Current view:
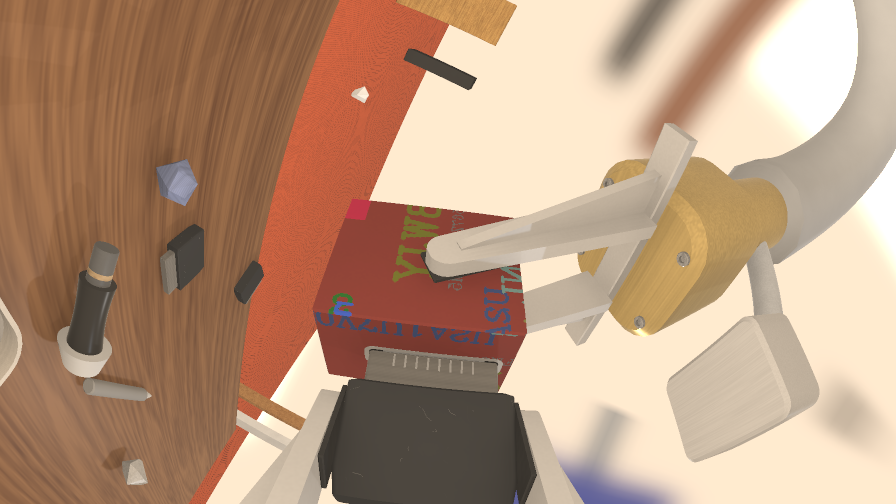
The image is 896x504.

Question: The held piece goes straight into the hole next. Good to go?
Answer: Yes. It's lined up and straight, so slide it straight in.

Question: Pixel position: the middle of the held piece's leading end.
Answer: (433, 362)

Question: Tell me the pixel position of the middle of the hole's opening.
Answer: (433, 361)

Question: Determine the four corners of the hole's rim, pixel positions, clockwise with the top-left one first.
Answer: (368, 348), (499, 361), (494, 373), (369, 359)

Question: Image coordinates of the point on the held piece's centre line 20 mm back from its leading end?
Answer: (427, 435)

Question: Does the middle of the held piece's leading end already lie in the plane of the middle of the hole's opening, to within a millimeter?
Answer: Yes

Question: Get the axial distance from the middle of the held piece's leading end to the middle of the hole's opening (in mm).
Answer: 0.2

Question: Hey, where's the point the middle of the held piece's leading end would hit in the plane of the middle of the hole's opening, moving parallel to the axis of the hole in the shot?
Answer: (433, 361)
